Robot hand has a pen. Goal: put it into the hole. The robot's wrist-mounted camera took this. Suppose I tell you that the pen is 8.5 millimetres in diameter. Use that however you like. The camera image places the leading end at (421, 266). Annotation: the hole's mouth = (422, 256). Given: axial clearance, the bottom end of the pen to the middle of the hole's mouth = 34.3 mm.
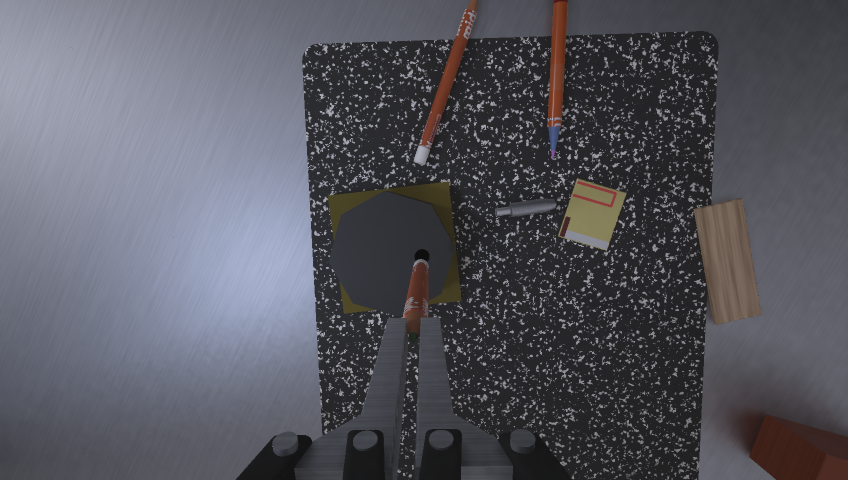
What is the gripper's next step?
It's lined up and straight, so slide it straight in.
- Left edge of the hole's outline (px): (414, 256)
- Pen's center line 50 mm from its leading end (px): (419, 285)
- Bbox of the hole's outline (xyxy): [414, 249, 429, 264]
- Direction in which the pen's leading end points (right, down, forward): [0.01, -0.11, 0.99]
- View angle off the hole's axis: 9 deg
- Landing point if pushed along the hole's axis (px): (422, 257)
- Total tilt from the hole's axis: 0 deg
